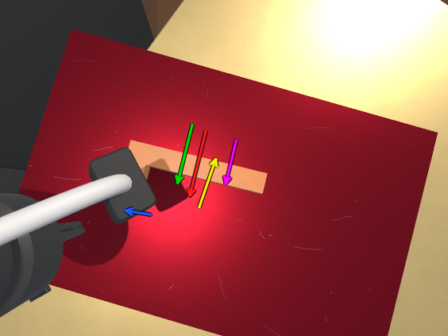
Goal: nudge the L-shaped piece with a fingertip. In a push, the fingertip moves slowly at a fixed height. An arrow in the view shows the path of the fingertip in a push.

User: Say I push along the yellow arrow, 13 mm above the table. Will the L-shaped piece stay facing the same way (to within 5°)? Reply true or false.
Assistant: false
